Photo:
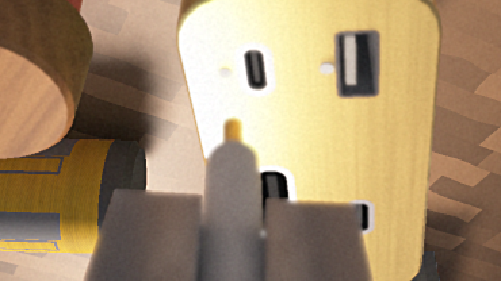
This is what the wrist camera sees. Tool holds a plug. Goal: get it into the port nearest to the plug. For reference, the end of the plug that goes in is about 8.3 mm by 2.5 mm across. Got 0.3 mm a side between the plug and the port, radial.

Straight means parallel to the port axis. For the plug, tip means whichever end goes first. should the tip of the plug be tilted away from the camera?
no
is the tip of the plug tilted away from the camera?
yes
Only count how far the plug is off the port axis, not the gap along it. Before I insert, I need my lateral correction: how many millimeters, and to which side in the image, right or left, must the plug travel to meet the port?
2.7 mm, right
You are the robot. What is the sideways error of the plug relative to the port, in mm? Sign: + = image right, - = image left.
-2.7 mm
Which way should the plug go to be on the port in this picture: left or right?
right
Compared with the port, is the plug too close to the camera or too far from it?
Too close
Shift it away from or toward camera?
Away
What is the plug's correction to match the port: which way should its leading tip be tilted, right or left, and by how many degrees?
Right, 2.4 degrees
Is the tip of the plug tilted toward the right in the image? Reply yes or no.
no
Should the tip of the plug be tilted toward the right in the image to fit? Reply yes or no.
yes
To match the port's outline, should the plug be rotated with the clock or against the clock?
against
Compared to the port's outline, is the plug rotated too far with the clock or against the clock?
with
